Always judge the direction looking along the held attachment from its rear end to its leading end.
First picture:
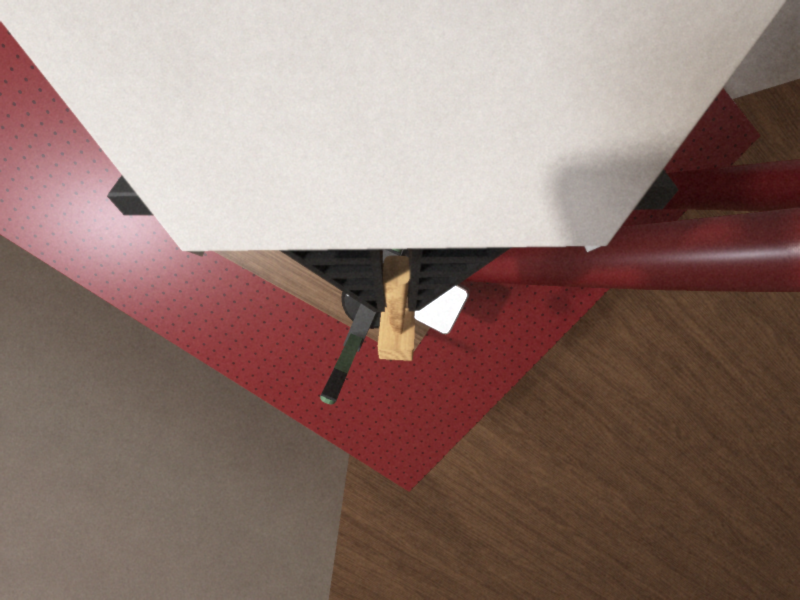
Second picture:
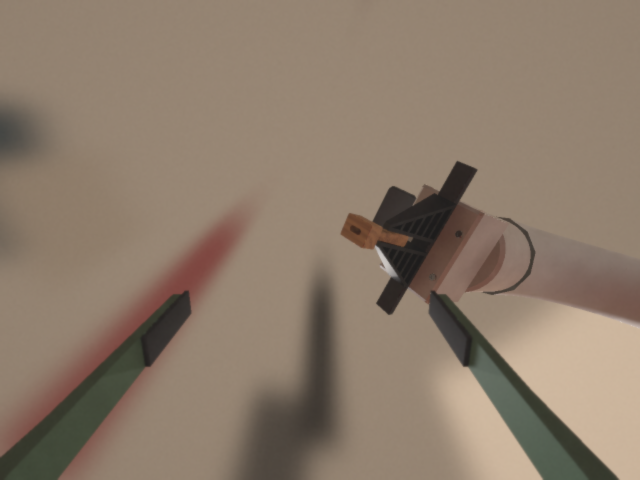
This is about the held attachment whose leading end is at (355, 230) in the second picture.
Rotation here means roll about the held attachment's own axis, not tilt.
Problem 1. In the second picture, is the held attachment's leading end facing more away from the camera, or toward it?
toward

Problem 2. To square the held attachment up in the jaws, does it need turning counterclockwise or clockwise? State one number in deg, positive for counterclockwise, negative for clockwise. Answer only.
5
